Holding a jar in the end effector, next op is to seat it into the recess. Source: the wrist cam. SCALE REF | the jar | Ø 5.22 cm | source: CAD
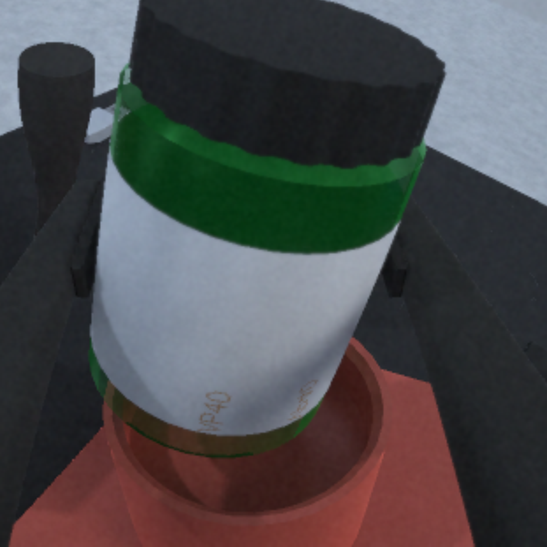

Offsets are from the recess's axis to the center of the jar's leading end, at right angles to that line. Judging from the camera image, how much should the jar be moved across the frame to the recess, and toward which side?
8.8 mm toward the right
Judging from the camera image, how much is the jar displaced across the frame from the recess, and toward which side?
8.8 mm toward the left
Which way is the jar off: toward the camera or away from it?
Away from the camera, 4.8 mm.
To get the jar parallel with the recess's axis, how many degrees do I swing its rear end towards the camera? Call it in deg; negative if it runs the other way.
1
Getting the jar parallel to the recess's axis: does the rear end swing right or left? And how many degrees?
12° left
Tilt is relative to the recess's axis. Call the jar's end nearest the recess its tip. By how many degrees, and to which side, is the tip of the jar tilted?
12° to the left
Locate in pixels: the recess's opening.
[247, 398]
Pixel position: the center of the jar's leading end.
[207, 365]
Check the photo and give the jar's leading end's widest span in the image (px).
217
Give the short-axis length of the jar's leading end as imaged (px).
156
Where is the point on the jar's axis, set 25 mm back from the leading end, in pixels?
[228, 283]
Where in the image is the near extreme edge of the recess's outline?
[254, 507]
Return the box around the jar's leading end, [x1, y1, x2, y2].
[97, 294, 312, 455]
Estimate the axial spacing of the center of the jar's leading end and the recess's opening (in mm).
6.2
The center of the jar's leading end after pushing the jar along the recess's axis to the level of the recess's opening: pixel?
[208, 383]
